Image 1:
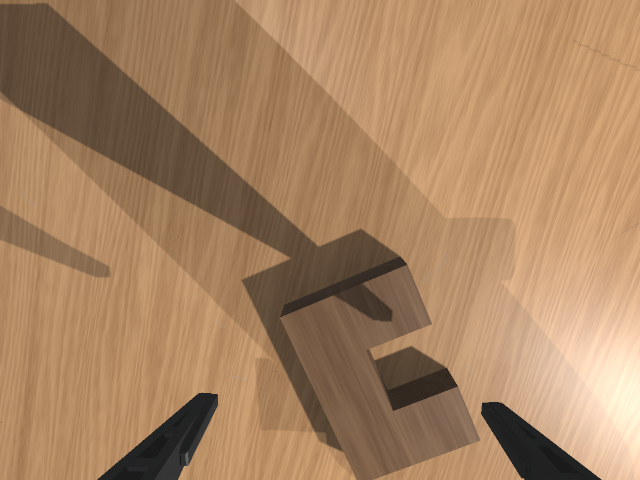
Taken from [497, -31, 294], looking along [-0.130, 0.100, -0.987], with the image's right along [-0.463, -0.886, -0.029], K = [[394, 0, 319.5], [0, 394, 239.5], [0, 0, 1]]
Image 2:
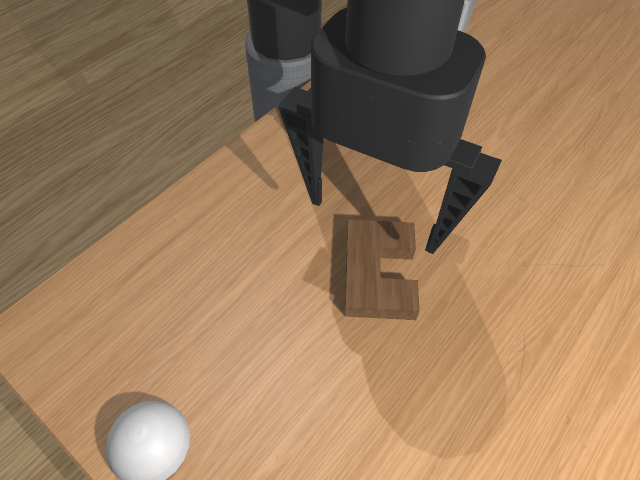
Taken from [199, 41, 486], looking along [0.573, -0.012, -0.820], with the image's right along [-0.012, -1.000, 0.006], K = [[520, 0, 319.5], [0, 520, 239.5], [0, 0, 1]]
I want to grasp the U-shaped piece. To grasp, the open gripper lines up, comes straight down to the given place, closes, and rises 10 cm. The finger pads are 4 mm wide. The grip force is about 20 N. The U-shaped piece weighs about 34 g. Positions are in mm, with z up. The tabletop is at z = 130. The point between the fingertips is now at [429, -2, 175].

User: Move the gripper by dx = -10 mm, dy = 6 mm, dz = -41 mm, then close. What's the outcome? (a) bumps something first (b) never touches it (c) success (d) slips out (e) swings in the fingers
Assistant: a

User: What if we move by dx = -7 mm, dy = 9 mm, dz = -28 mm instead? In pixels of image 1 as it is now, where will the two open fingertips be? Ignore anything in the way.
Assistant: [229, 384] and [442, 390]
